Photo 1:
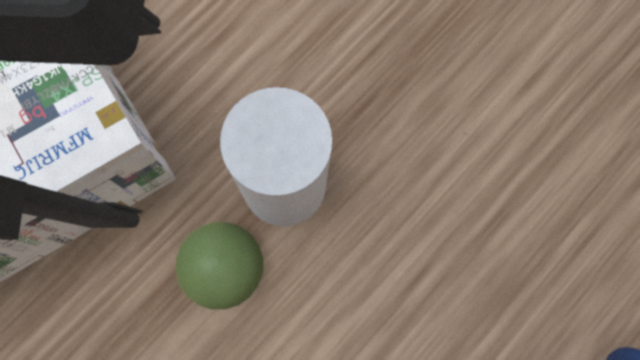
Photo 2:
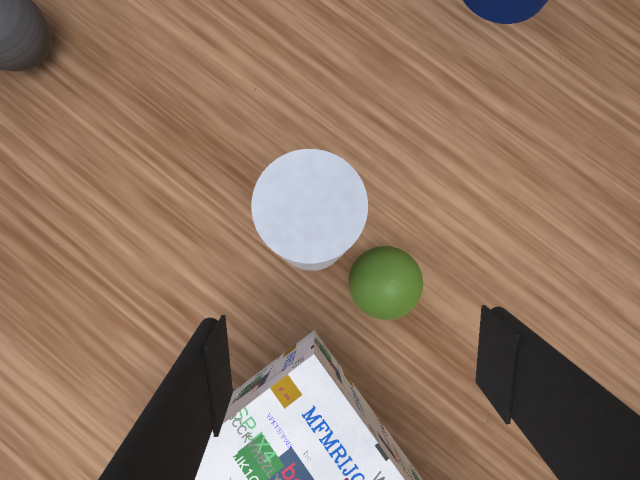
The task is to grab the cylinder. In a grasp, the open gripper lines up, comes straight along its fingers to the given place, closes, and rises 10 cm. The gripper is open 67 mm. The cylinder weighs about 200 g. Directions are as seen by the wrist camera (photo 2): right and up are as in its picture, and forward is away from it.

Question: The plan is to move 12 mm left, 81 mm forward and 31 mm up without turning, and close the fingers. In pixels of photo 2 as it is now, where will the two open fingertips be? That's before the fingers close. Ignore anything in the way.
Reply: (245, 238) and (380, 234)

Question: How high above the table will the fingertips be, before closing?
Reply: 83 mm

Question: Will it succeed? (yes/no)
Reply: yes

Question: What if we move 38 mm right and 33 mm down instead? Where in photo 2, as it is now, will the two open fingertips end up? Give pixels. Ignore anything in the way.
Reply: (370, 478) and (616, 466)

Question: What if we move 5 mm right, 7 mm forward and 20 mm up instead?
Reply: (251, 277) and (483, 269)

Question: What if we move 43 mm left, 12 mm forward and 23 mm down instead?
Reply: (98, 417) and (320, 407)

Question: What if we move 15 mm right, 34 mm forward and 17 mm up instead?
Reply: (295, 277) and (478, 271)
